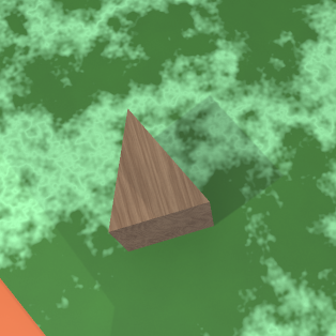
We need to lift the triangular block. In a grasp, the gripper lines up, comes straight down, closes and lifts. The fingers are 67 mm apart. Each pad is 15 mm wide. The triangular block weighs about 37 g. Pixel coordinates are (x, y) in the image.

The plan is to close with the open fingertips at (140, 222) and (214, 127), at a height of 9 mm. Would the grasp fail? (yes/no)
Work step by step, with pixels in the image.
Way in: a finger hits the triangular block at (112, 204).
Answer: yes
